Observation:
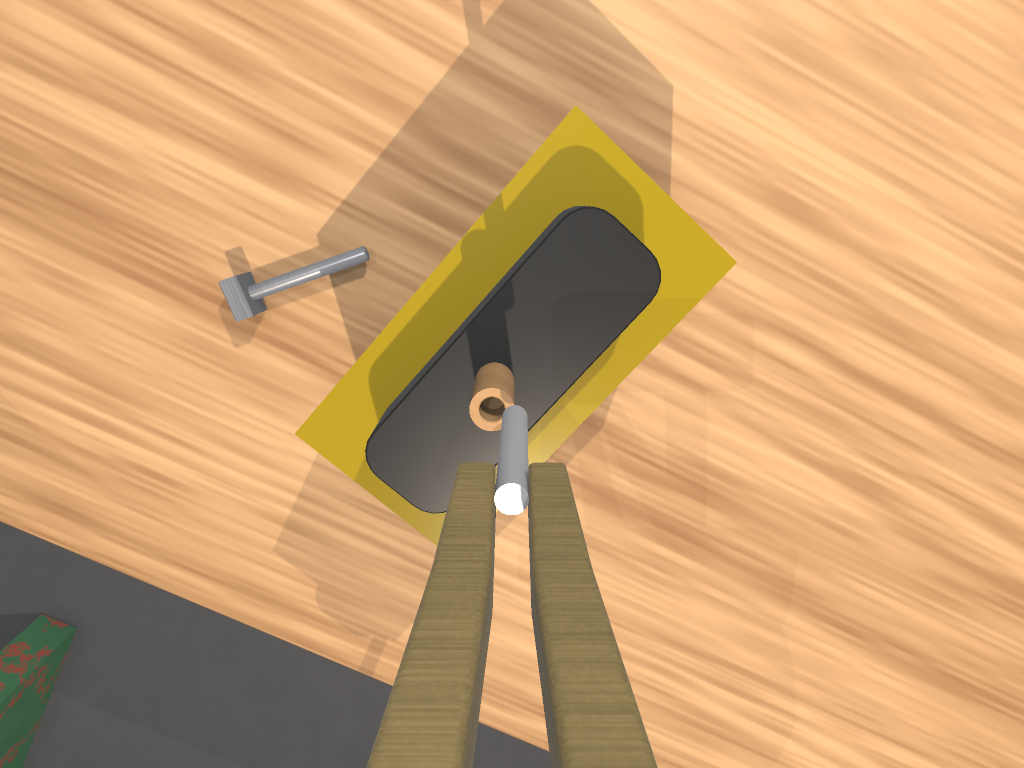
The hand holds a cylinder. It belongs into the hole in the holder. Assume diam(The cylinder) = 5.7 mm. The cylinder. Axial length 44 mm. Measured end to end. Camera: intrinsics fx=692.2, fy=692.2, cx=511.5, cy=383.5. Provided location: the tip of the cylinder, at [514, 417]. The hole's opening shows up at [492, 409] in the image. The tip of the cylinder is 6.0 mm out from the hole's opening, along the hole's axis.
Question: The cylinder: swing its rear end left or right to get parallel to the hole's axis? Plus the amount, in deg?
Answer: right, 1 deg
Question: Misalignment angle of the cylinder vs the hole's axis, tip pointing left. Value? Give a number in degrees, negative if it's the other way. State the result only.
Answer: -1
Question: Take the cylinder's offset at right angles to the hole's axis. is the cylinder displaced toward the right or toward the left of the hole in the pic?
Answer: toward the right
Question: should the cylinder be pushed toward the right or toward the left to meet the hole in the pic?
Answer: toward the left
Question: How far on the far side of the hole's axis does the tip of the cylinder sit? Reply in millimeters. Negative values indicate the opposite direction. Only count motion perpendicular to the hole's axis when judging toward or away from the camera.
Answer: 0
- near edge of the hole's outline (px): [492, 397]
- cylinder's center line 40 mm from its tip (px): [512, 488]
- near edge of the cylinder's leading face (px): [515, 405]
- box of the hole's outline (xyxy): [479, 397, 504, 422]
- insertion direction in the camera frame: [0.00, -0.26, 0.97]
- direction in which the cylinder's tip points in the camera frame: [0.02, -0.26, 0.97]
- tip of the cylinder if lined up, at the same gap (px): [491, 417]
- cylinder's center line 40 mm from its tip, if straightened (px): [515, 489]
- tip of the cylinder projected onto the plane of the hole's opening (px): [514, 409]
